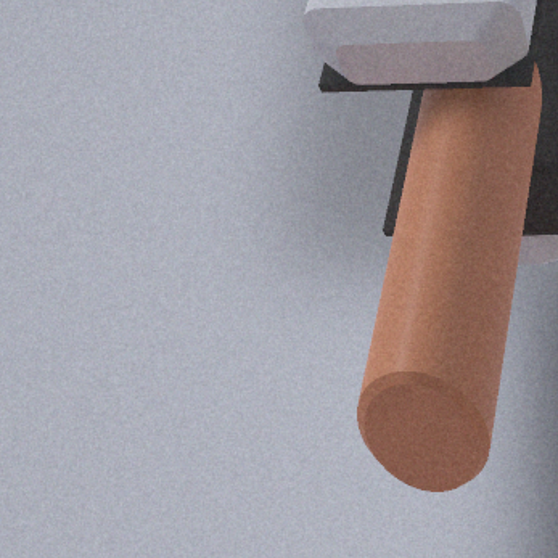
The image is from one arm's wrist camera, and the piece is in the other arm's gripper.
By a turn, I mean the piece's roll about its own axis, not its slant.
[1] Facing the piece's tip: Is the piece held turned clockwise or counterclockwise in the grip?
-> clockwise

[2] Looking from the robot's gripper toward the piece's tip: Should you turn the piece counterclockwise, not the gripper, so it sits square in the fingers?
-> no

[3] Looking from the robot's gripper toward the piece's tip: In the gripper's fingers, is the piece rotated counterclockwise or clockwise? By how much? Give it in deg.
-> 9.3° counterclockwise

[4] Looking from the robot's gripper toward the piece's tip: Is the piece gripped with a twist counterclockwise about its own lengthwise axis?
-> yes
